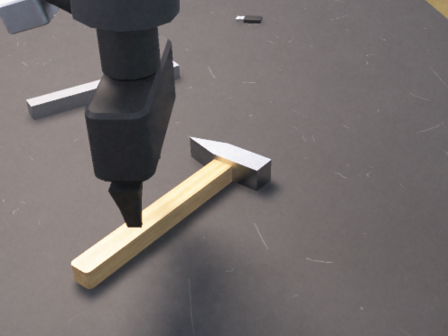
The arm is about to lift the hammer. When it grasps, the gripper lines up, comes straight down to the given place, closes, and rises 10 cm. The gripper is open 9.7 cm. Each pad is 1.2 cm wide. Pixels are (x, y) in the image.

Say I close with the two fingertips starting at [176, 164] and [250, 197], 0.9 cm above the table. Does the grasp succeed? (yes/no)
yes
